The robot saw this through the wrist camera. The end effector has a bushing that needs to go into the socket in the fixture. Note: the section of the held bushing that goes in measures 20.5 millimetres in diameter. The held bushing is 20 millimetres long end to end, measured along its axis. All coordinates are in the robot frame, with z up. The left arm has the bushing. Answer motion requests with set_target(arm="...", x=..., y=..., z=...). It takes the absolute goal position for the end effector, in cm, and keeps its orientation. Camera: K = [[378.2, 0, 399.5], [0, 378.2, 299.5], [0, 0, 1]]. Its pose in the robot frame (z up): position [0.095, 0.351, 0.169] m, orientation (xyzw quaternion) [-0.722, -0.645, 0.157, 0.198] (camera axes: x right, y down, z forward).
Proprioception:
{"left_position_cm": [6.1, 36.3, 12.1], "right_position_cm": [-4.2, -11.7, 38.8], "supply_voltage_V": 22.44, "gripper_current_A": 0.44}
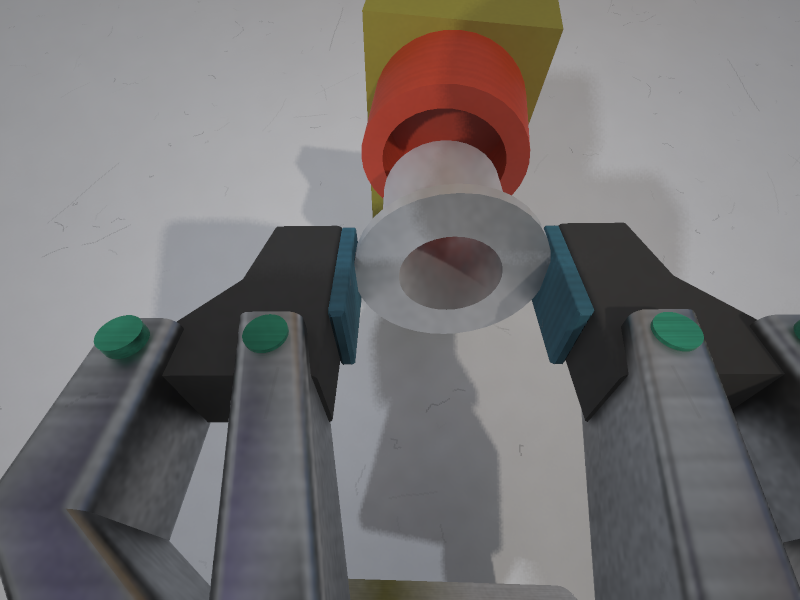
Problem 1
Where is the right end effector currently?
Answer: [-4.2, -11.7, 38.8]

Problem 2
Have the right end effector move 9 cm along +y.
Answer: set_target(arm="right", x=-4.2, y=-2.7, z=38.8)
